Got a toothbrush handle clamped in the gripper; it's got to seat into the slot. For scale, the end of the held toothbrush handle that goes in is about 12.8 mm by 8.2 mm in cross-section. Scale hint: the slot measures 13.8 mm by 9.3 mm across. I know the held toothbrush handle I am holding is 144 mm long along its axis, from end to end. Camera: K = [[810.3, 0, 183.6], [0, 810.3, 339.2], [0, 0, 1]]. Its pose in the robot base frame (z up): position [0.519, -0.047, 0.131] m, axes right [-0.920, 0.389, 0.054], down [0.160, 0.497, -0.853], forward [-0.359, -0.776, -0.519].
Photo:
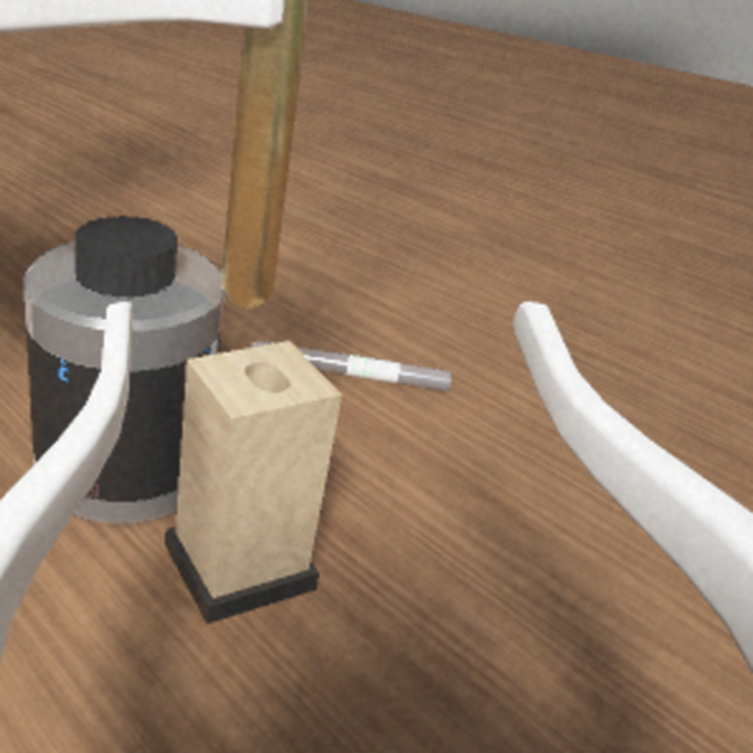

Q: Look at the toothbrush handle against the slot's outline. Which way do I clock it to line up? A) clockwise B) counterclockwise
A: A

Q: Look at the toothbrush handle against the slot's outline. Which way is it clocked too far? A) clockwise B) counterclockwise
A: B

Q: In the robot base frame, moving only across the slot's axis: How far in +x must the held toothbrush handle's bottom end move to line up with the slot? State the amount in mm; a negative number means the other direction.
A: -5.4

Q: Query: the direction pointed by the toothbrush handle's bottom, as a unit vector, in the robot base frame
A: [0.00, 0.00, -1.00]

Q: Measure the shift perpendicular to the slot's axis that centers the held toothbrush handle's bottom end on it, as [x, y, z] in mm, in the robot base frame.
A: [-5.4, 5.3, 0.0]

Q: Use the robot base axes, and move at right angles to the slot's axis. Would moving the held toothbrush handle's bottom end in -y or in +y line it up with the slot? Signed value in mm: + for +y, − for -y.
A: 5.3

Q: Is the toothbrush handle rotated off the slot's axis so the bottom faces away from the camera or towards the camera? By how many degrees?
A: 0°

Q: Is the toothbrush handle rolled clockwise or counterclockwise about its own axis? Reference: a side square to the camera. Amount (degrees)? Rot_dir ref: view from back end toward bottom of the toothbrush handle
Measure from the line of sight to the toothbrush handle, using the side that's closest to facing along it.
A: clockwise, 21°

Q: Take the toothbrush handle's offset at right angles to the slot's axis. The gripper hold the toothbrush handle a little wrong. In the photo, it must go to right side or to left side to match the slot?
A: Right side

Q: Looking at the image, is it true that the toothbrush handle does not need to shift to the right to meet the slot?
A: No

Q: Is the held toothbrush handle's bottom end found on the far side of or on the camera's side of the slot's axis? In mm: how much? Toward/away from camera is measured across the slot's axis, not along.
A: far side, 1.8 mm
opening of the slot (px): [267, 377]
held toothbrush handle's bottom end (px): [245, 302]
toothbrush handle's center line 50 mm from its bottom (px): [268, 91]
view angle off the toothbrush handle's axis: 62°
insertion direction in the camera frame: [-0.05, 0.85, 0.52]
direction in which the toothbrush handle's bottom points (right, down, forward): [-0.05, 0.85, 0.52]

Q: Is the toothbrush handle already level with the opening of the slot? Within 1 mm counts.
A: no
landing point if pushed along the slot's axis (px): [238, 369]
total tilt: 0°
